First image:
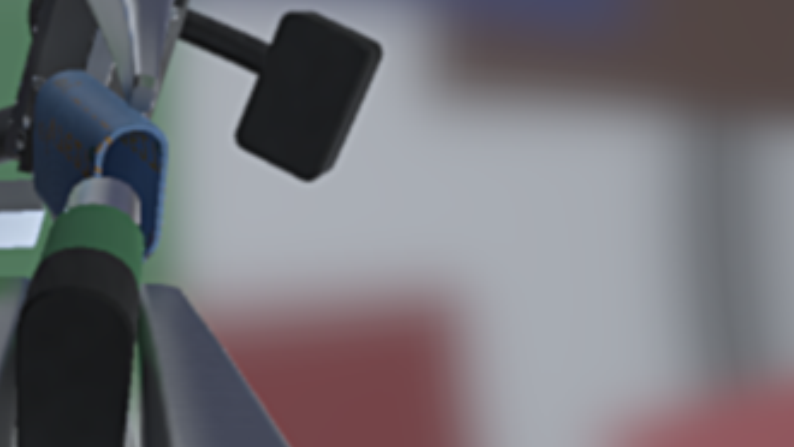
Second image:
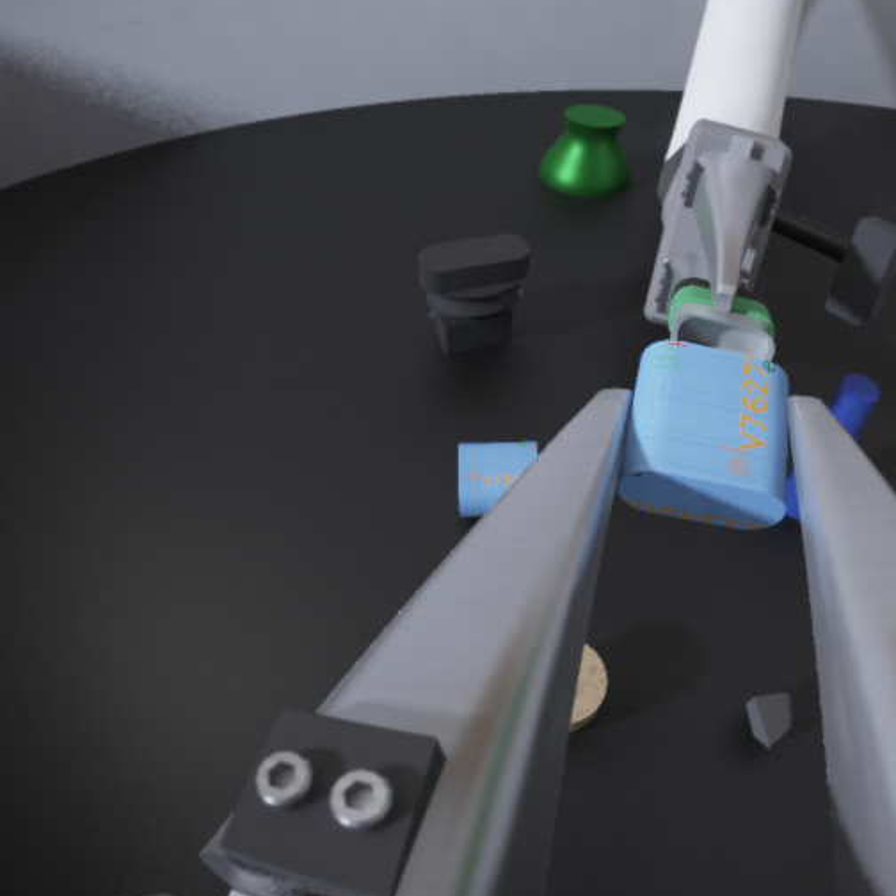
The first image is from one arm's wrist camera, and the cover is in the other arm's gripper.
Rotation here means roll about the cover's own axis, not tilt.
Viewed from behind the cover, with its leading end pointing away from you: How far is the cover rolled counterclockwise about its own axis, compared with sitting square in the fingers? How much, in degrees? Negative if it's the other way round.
-13

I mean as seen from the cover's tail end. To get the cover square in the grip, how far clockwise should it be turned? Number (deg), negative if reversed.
-13
